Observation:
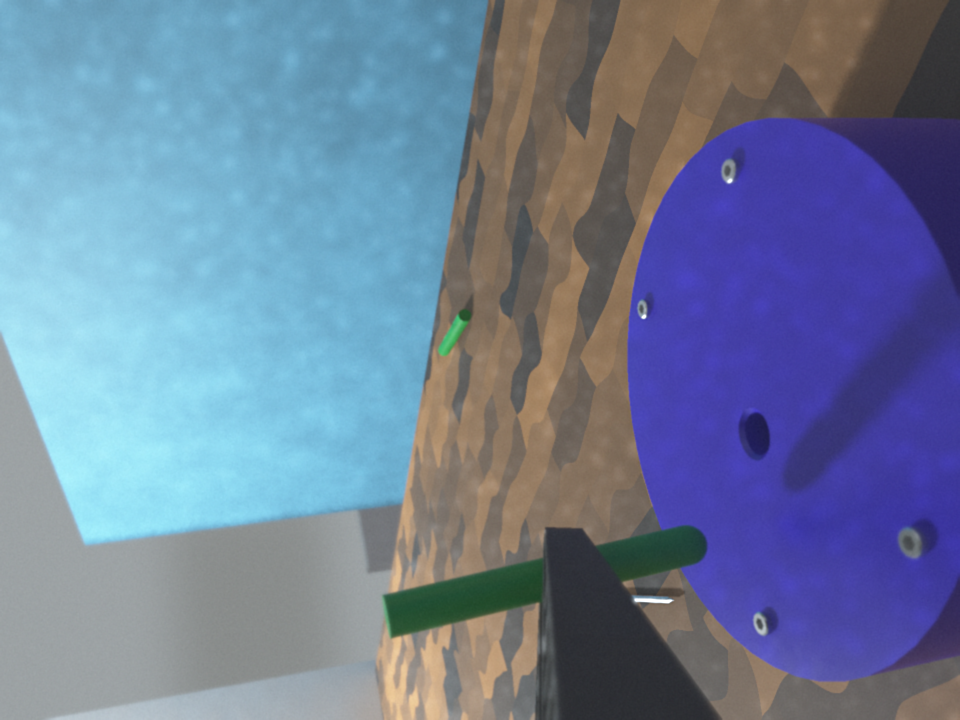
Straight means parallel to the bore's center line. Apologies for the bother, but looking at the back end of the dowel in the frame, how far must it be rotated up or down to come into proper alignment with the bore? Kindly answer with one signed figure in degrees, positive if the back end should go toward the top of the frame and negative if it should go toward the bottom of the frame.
+4°
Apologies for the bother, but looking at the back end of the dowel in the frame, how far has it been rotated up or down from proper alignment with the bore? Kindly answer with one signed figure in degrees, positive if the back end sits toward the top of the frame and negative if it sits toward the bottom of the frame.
-4°
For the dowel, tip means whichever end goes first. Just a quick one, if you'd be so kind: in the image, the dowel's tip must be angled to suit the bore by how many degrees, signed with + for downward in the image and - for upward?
+4°
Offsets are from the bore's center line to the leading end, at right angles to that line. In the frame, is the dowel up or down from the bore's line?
It's down from the line in the frame.
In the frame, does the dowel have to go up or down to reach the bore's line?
It has to go up in the frame.
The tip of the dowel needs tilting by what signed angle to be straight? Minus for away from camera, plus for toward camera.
-4°
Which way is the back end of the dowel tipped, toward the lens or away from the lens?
Away from the lens
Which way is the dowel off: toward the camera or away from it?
Away from the camera, 9.2 mm.
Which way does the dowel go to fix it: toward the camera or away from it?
Toward the camera, 9.2 mm.
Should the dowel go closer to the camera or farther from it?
Closer
